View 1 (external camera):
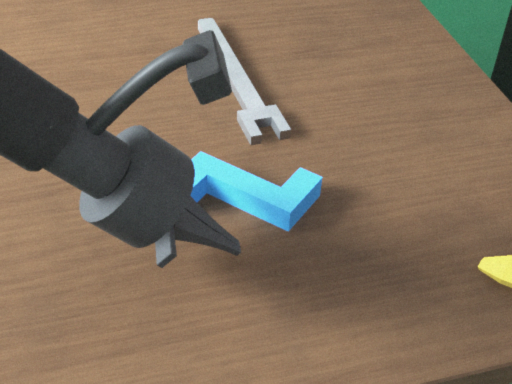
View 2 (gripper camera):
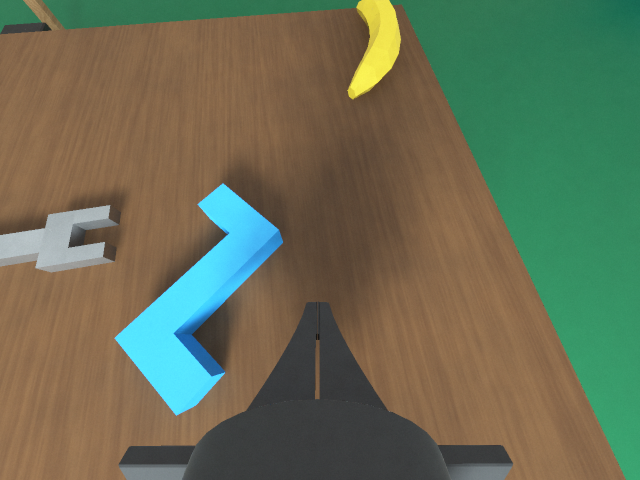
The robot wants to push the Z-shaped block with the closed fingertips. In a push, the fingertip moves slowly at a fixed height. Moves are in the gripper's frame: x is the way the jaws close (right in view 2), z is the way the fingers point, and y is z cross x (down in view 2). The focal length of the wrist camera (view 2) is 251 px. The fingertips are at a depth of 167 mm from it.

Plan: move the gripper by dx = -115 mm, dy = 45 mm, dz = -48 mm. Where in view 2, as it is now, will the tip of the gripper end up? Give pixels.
(112, 423)

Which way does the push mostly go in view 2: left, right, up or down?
left

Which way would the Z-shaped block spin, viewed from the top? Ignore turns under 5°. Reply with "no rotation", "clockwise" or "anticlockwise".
clockwise
